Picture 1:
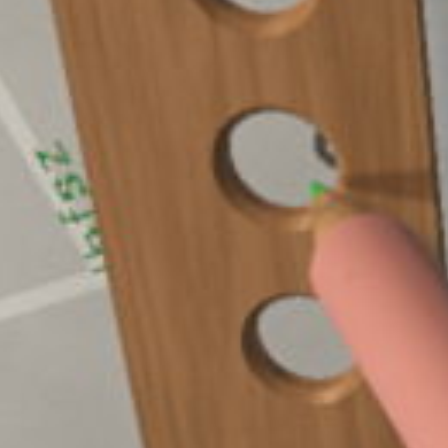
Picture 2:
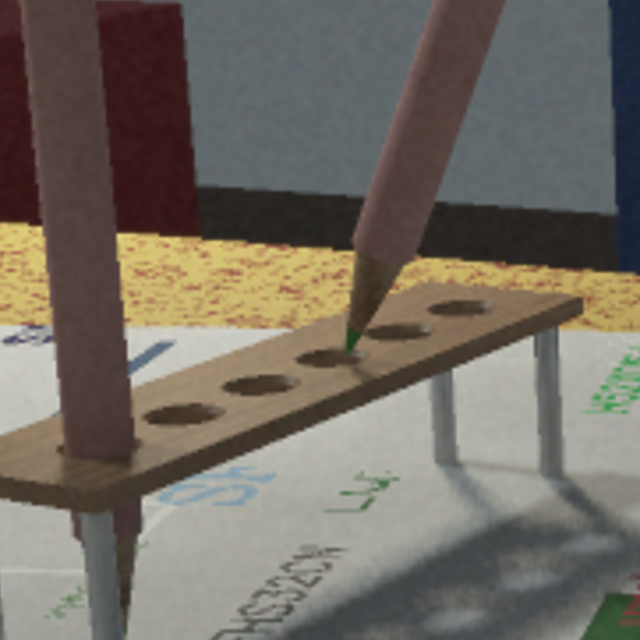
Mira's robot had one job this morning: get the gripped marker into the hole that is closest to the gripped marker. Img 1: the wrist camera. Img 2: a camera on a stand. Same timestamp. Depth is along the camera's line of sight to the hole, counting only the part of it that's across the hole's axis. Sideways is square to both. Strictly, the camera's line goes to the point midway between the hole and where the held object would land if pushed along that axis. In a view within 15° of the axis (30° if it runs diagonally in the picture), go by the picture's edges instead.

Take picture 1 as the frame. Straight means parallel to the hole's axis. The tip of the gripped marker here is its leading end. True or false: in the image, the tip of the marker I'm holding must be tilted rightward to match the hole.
True
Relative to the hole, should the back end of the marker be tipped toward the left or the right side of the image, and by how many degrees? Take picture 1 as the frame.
Toward the left side, 21 degrees
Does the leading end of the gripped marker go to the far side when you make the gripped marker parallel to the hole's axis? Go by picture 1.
No
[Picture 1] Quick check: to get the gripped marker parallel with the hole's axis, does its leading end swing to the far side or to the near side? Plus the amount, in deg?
Near side, 14 degrees
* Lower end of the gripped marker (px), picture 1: (314,186)
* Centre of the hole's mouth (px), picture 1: (278,170)
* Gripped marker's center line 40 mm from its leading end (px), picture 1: (420,347)
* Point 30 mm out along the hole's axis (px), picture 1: (215,301)
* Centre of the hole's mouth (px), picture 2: (333,357)
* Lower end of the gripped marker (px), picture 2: (347,352)
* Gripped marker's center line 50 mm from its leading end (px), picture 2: (431,110)
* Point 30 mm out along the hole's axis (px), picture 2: (322,197)
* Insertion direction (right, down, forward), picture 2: [0.04, 0.96, 0.29]
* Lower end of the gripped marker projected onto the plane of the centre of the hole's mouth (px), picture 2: (347,360)
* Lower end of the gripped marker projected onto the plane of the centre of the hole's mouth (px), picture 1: (317,179)
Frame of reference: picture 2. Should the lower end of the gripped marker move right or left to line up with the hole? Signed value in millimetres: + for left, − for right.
2.6
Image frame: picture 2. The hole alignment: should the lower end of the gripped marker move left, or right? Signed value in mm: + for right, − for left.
-2.6
